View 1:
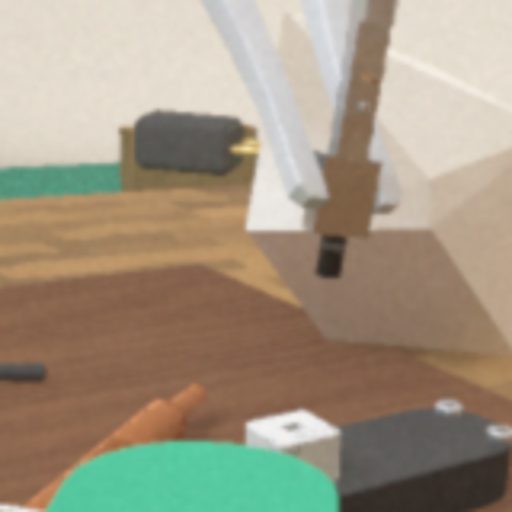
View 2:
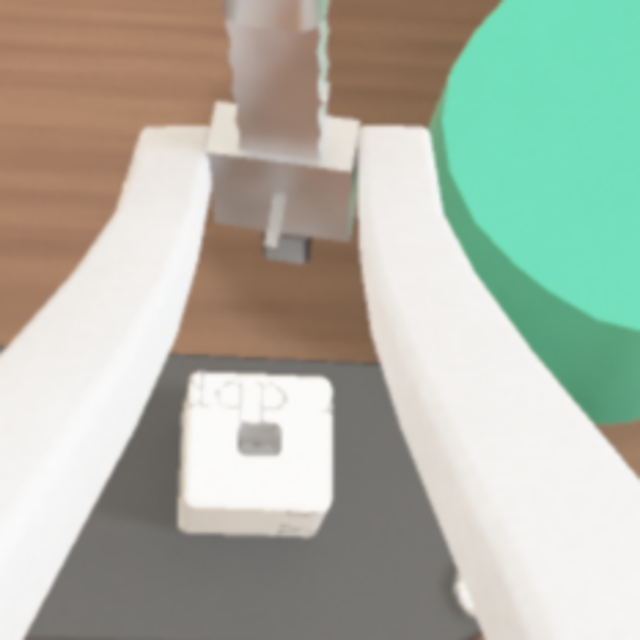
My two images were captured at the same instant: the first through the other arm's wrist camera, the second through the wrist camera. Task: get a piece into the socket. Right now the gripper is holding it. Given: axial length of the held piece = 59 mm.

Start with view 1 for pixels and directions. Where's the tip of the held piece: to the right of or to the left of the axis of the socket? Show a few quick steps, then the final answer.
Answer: Bottom at (327, 276), socket at (293, 426)
Gap along the axis ≈ 28.9 mm
Pushed straight in, it lands at (319, 439)
Its miss has a component of 26.6 px right
Scale that way ≈ 5.62 px/mm
Offset = 26.6 / 5.62 = 4.7 mm
Answer: Right
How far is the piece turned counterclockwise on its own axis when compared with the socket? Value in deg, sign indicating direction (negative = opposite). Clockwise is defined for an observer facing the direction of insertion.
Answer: -9
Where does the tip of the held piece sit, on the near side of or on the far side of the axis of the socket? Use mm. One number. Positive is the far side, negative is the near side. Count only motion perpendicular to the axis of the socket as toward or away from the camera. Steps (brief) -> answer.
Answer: View 1: bottom at (327, 276), socket at (293, 426)
View 2: bottom at (288, 246), socket at (259, 439)
Let g be the gap along the axis, d the offset away from view 1's camera, and s the offset to the right in view 1
s ≈ 4.7 mm
In view 1 it looks 24.9 mm out along the axis: 0.93 g + 0.37 d = 24.9
In view 2 it looks 14.7 mm out along the axis: 0.3 g - 0.9 d + 0.31 s = 14.7
Solving: g = 28.8 mm, d = -5.1 mm
Answer: -5.1
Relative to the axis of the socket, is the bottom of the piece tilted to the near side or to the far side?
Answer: Near side
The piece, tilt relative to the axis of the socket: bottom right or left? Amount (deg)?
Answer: 7° left
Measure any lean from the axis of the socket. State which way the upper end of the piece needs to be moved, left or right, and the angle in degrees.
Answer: Left, 7 degrees
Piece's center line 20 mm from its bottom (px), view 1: (349, 151)
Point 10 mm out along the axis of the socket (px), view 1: (295, 374)
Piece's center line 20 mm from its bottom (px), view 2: (282, 131)
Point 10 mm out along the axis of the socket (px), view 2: (271, 405)
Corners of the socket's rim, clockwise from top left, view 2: (236, 420), (283, 422), (282, 458), (235, 456)
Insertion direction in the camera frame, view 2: [-0.13, 0.55, 0.82]
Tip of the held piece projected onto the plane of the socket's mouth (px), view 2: (252, 364)
